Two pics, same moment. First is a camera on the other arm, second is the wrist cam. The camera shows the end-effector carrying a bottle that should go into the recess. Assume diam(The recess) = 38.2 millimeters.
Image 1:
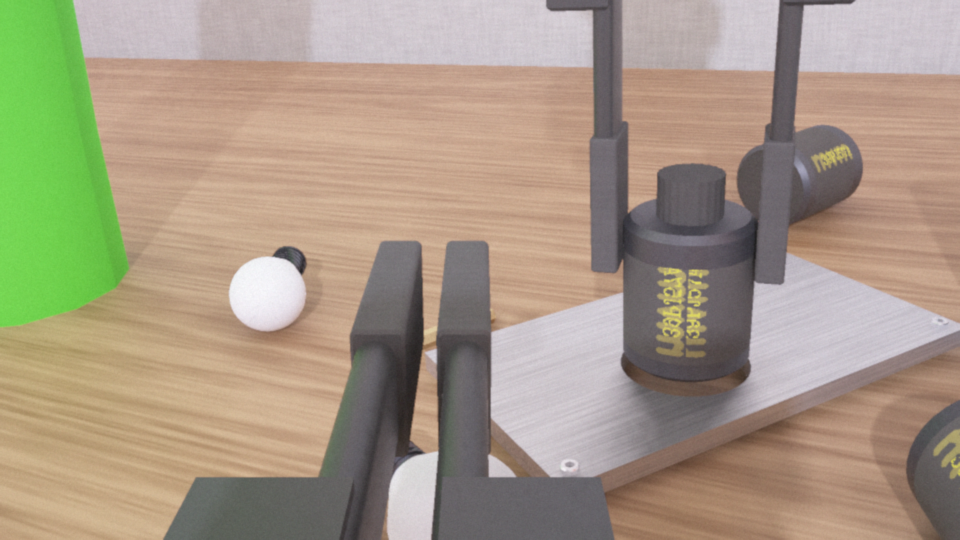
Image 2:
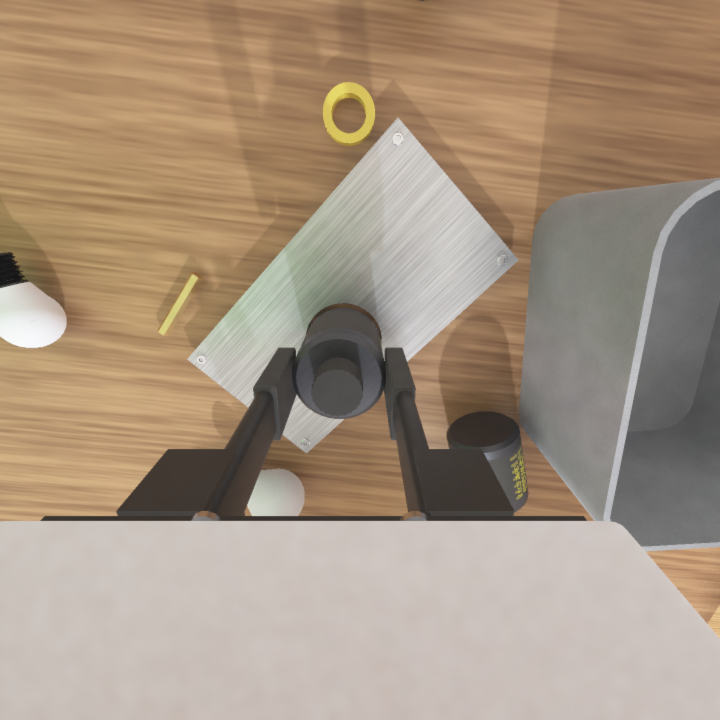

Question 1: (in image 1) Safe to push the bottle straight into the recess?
Yes. It's lined up and straight, so guide it straight in.
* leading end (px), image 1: (685, 353)
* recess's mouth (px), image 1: (684, 362)
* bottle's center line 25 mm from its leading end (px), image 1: (687, 277)
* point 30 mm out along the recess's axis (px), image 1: (688, 270)
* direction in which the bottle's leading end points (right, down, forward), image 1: [0.06, 0.91, 0.40]
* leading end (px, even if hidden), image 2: (343, 343)
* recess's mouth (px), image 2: (343, 340)
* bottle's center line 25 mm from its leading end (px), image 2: (341, 361)
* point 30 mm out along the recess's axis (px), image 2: (340, 362)
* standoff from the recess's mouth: 3 mm
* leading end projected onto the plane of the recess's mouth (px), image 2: (343, 341)
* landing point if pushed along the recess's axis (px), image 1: (684, 363)
